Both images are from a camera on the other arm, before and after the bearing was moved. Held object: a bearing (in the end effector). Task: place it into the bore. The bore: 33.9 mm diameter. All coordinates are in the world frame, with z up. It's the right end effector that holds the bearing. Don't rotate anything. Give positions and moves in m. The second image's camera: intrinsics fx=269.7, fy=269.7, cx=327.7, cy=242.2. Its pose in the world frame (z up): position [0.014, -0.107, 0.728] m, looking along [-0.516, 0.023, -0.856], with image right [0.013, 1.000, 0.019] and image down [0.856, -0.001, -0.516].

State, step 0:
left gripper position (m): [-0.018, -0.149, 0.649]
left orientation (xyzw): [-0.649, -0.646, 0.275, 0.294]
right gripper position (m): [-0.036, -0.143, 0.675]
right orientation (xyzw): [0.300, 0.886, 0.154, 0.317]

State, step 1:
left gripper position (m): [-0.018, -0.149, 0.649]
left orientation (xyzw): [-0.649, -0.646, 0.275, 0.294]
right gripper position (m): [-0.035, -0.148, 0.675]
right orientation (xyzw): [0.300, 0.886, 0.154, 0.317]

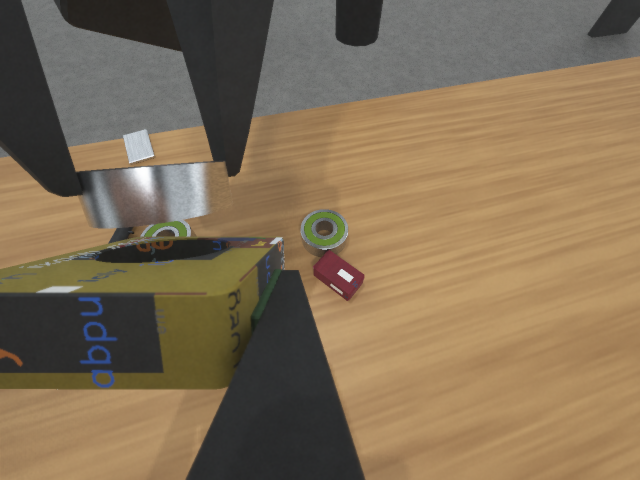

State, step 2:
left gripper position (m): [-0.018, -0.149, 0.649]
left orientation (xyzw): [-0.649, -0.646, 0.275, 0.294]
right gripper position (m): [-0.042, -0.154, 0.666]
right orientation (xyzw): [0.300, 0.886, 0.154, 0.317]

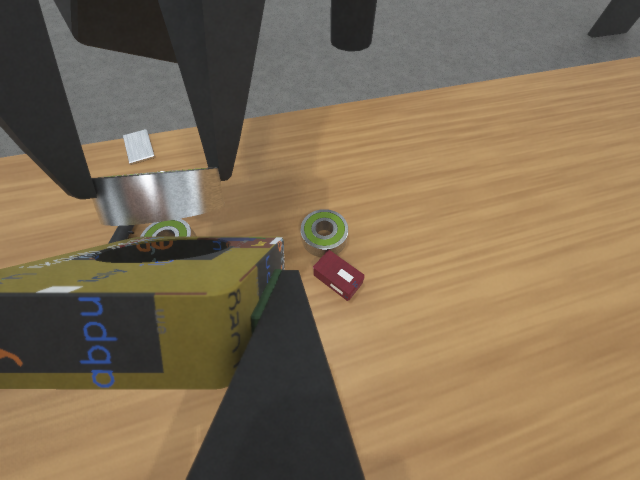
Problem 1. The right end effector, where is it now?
[-0.042, -0.154, 0.666]
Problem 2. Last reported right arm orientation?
[0.300, 0.886, 0.154, 0.317]
